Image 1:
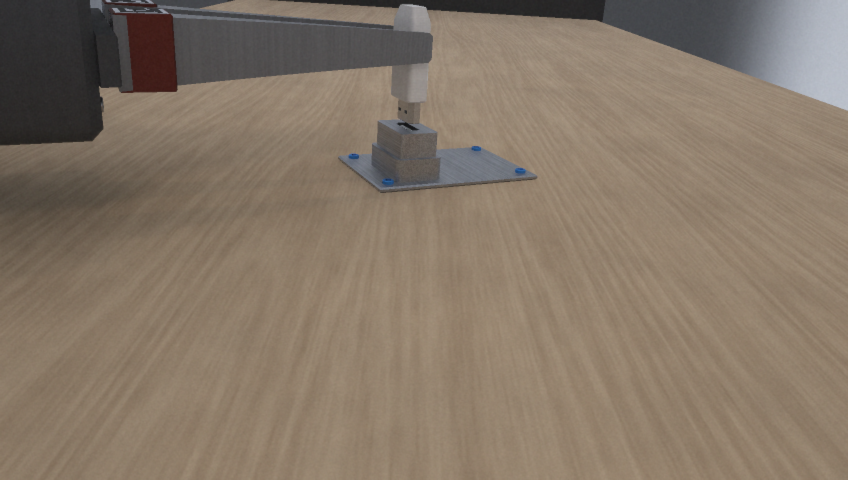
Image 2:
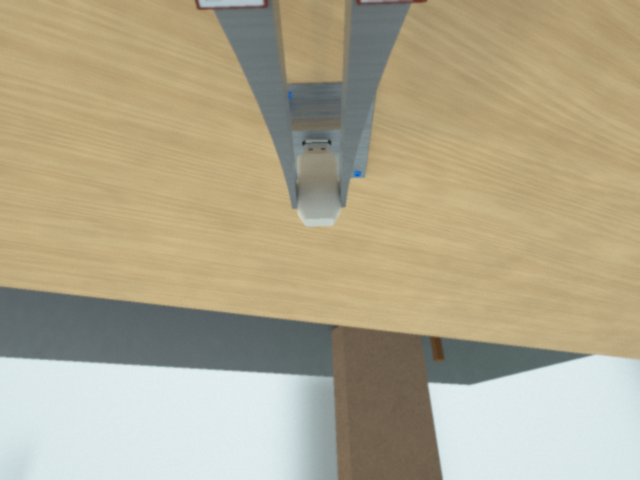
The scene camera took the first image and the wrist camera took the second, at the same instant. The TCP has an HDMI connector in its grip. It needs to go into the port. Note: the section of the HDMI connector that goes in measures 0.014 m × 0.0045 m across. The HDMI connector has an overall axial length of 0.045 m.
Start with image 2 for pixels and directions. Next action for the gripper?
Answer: It's lined up and straight, so guide it straight in.

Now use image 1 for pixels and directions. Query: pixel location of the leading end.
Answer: [407, 120]

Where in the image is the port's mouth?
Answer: [406, 126]

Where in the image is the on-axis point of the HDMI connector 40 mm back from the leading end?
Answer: [412, 19]

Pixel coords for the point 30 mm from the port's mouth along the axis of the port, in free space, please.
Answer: [410, 51]

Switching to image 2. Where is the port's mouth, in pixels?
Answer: [316, 142]

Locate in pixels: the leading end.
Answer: [316, 145]

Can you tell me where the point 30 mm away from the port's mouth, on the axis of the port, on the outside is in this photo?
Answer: [318, 190]

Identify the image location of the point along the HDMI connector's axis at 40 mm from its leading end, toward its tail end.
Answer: [319, 213]

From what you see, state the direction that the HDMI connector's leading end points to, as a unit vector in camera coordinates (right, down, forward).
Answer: [-0.03, -0.87, 0.50]

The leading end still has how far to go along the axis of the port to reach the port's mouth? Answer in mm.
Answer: 2.4 mm

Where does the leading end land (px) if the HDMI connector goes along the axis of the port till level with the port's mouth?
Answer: [316, 142]

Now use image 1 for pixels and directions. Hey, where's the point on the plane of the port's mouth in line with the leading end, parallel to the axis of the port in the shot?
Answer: [406, 126]
